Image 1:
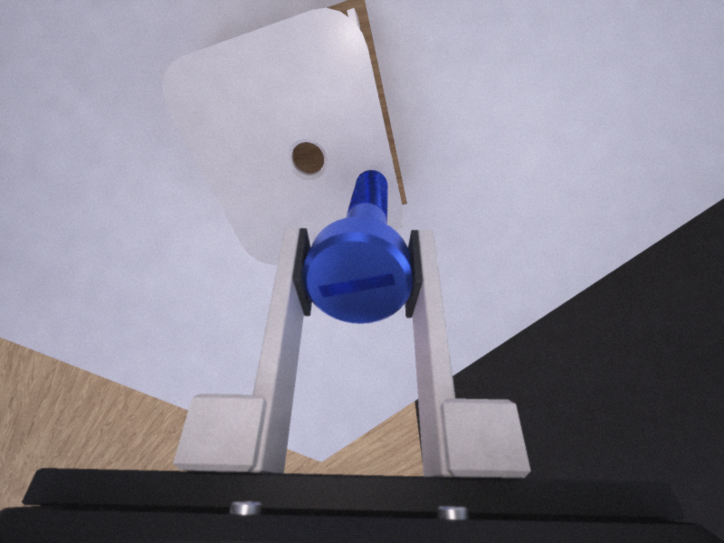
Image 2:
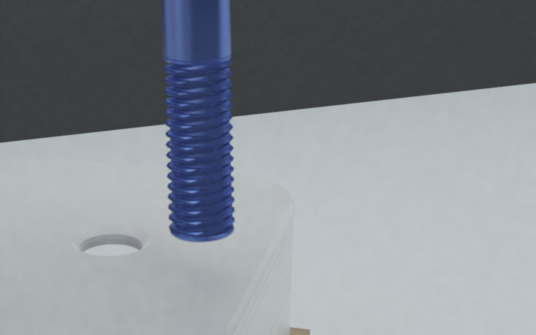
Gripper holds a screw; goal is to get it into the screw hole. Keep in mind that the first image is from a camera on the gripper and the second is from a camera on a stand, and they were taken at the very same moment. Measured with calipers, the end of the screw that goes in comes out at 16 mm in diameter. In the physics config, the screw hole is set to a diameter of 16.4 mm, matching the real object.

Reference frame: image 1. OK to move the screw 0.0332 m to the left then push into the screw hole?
No. Tilt the screw's back end 4 degrees to the right, pivoting on its tip. Then make that move, and slide it straight in.
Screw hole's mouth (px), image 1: [307, 160]
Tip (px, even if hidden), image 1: [371, 185]
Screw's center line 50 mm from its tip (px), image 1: [364, 231]
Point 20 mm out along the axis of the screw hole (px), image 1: [300, 173]
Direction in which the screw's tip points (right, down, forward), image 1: [0.08, -0.54, 0.84]
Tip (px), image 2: [202, 231]
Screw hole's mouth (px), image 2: [110, 239]
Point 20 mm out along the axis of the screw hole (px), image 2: [109, 167]
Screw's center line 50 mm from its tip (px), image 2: [196, 23]
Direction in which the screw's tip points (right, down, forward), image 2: [0.01, 0.96, 0.29]
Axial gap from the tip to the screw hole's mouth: 0.0123 m
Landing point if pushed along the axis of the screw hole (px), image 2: [201, 278]
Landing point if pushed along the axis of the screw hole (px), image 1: [371, 176]
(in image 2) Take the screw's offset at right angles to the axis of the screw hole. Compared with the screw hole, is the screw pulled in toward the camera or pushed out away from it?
Pulled in
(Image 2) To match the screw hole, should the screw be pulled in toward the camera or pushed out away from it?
Pushed out
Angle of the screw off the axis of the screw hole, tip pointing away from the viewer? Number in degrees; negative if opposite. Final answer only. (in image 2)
-4
